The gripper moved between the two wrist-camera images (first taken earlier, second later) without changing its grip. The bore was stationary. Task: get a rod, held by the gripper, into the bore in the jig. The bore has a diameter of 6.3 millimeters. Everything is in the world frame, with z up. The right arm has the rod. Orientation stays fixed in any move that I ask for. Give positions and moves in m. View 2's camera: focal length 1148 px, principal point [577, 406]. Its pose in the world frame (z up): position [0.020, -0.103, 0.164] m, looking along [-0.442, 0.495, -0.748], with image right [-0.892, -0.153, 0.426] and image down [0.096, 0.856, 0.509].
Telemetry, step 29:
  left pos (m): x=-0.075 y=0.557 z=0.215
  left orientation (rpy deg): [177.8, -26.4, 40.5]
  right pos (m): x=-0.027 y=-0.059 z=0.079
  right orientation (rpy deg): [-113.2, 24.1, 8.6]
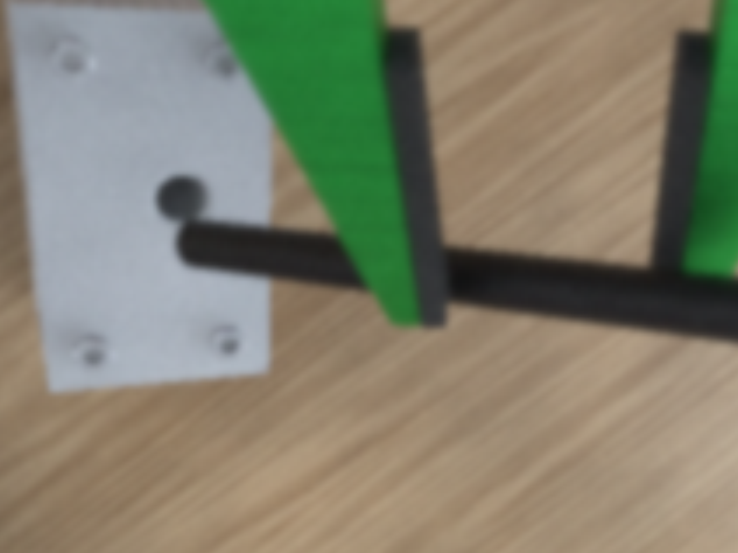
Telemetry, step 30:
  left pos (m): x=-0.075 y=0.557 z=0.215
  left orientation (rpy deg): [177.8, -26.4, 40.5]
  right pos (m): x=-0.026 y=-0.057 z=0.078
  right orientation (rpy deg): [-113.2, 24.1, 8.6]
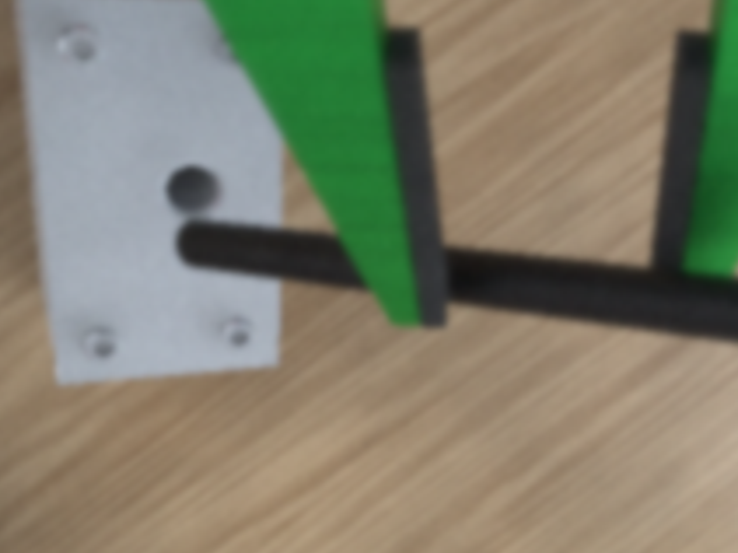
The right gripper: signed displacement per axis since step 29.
x=0.001 y=0.002 z=-0.001

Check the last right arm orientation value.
[-113.2, 24.1, 8.6]

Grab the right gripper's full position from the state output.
x=-0.026 y=-0.057 z=0.078
